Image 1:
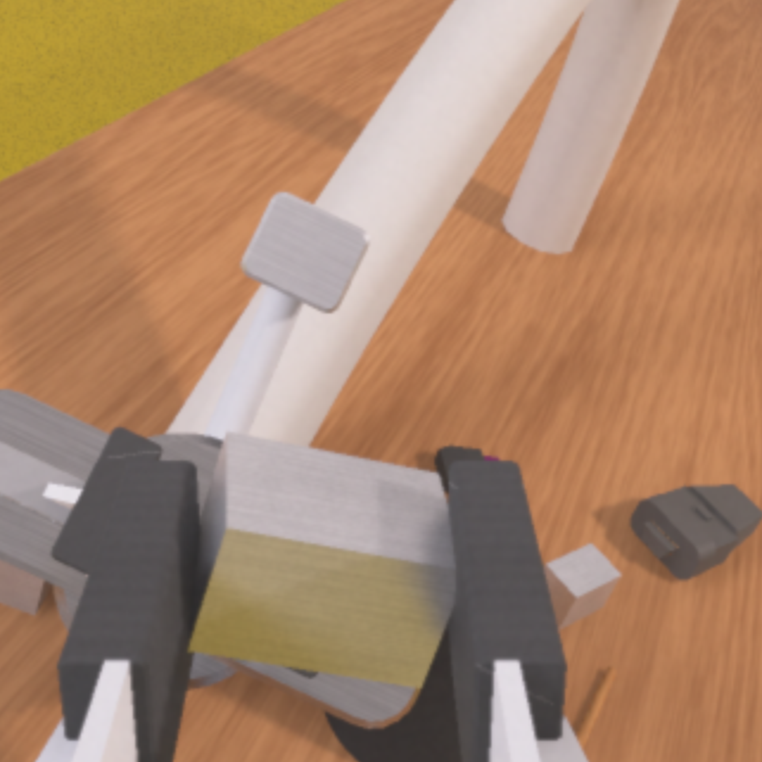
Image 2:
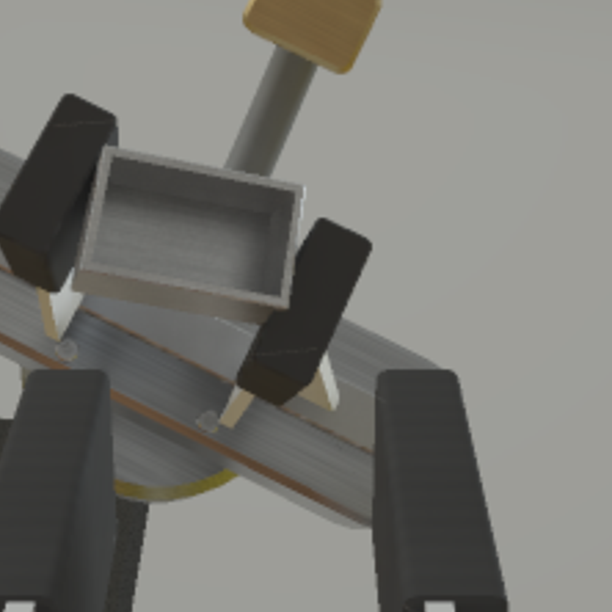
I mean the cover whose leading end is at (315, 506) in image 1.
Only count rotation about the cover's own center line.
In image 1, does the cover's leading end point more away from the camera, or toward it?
Away
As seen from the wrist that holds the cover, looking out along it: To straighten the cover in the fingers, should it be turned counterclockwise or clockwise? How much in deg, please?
Counterclockwise, 17°
